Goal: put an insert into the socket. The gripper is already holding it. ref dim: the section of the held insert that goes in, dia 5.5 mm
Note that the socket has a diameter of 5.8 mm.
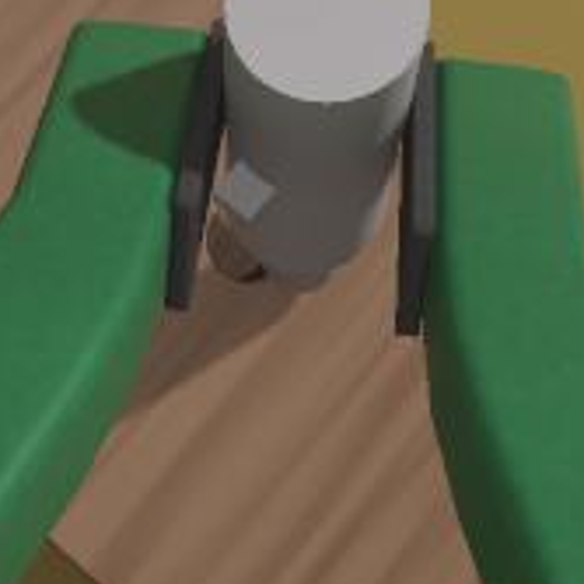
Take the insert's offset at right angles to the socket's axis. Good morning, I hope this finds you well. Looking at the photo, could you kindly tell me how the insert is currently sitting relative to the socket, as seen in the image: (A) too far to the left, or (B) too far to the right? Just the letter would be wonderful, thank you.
B
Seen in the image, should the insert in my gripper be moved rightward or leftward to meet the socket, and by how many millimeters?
Leftward, 3.5 mm
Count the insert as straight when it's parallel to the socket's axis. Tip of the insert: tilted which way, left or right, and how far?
10.6° to the right
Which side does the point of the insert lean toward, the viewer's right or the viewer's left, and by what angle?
The viewer's right, 10.6°
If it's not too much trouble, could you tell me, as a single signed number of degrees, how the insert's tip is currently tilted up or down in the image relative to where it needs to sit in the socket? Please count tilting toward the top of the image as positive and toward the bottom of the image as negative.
-17.8°
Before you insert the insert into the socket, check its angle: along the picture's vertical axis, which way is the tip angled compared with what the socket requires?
Down
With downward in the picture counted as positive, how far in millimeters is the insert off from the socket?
+1.1 mm
